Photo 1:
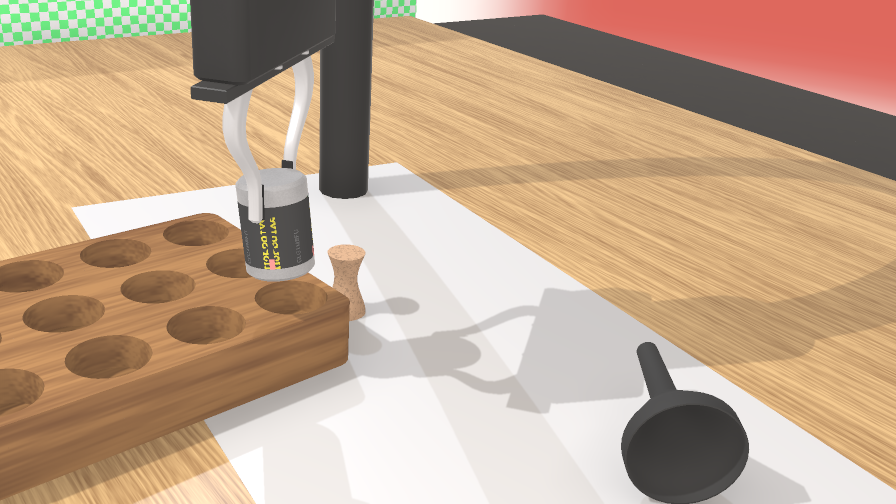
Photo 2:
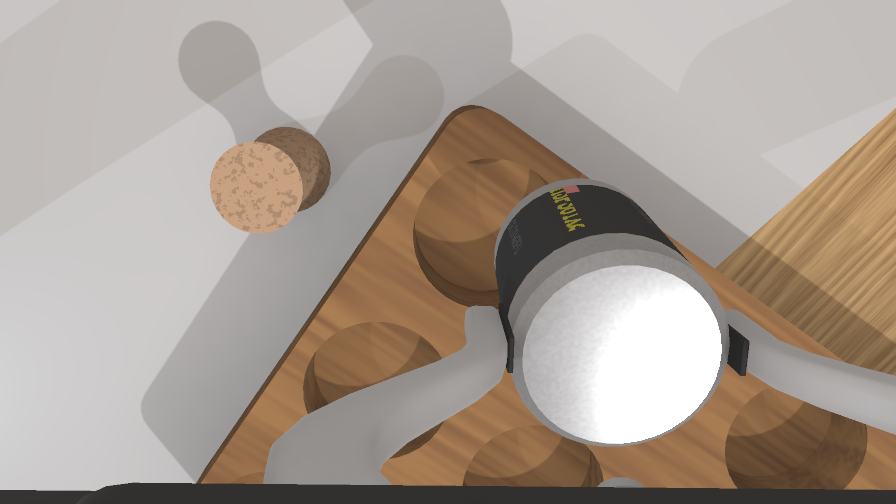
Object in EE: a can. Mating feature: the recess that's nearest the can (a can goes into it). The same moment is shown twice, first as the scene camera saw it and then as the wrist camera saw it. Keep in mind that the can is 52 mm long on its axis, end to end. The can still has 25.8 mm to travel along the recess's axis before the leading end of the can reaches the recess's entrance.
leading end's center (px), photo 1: (281, 269)
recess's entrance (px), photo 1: (291, 297)
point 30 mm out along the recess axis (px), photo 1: (291, 249)
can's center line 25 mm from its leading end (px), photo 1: (276, 225)
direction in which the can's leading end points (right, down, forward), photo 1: [0.04, 0.93, 0.37]
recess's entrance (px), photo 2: (490, 235)
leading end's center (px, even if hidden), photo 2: (573, 254)
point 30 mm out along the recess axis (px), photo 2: (500, 261)
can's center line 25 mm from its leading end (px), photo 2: (592, 295)
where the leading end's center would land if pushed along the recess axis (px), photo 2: (555, 232)
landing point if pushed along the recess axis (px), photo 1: (281, 311)
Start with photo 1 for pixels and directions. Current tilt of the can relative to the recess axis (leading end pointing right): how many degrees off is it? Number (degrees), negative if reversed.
6
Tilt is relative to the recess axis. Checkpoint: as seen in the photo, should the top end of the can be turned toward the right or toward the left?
right
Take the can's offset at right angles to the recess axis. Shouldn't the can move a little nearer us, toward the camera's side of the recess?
No
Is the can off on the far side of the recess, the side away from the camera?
No
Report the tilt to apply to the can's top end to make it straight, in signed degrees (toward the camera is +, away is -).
+4°
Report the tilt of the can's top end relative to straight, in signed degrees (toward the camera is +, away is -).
-4°
